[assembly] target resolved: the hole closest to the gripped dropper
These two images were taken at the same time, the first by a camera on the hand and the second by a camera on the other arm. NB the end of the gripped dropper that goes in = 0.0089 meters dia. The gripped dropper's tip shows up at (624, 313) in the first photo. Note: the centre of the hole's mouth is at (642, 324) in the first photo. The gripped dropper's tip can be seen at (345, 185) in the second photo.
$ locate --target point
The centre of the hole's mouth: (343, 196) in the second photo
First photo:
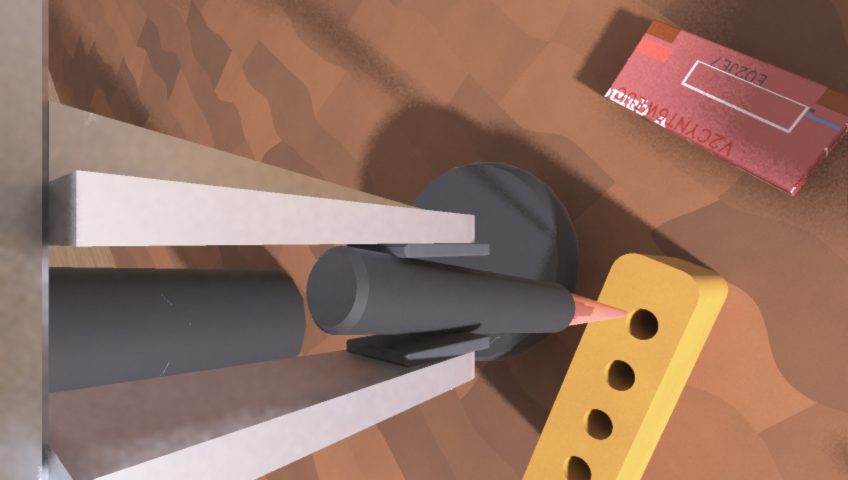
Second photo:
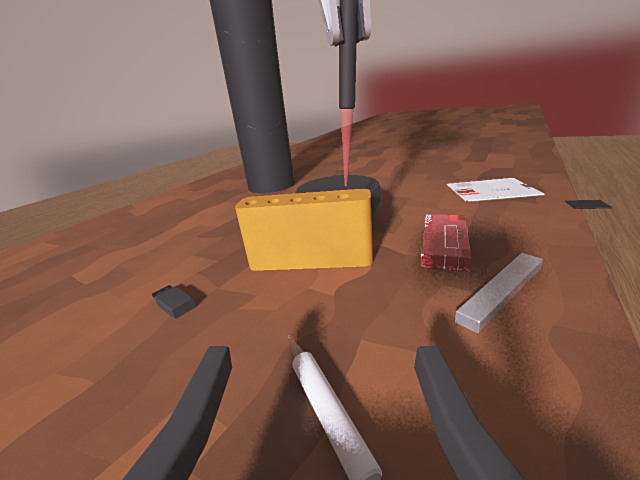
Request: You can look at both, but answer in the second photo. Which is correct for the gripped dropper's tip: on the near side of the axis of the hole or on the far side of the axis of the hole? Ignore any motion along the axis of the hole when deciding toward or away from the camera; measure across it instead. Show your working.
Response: The second photo: tip at (345, 185), hole at (343, 196)
The first photo: tip at (624, 313), hole at (642, 324)
Let g be the gap along the axis, d the offset away from the second photo's camera, and s the offset to the right in the second photo
s ≈ 2.3 mm
In the second photo it looks 7.7 mm out along the axis: 0.95 g + 0.32 d = 7.7
In the first photo it looks 3.6 mm out along the axis: 0.28 g + 0.74 d - 0.61 s = 3.6
Solving: g = 6.7 mm, d = 4.2 mm
Answer: far side

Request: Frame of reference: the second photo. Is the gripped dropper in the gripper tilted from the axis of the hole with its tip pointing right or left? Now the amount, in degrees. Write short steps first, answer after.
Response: Tip at (345, 185)
50 mm back along its center line: (346, 115)
If it were straight, that would be at (340, 115)
The difference has a component of 6.2 px right
At about 1.46 px/mm, that's 6.2 / 1.46 = 4.2 mm
Its rear end leans asin(4.2 / 50) = 5° that way, so its tip points left
Answer: left, 5 degrees

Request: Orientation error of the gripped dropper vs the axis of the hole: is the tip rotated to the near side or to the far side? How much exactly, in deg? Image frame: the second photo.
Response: near side, 1 degree
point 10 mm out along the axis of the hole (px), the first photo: (632, 326)
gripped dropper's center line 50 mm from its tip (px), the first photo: (560, 308)
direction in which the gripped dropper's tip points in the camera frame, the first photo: [0.61, 0.14, 0.78]
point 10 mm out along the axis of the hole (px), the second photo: (342, 183)
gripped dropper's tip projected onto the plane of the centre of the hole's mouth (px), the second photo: (346, 194)
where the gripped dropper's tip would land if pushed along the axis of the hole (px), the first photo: (631, 312)

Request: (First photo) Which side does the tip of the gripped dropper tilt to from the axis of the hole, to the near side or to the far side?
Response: far side

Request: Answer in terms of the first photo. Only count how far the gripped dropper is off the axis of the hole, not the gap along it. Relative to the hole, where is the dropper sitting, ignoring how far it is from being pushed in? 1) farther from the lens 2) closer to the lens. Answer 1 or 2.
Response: 1

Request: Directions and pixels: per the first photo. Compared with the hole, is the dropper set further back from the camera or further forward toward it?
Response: Further back

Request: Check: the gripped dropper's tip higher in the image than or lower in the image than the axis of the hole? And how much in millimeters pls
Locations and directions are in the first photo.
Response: higher, 4.4 mm

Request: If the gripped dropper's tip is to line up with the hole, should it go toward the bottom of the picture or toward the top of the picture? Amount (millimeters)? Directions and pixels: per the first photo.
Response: down, 4.4 mm
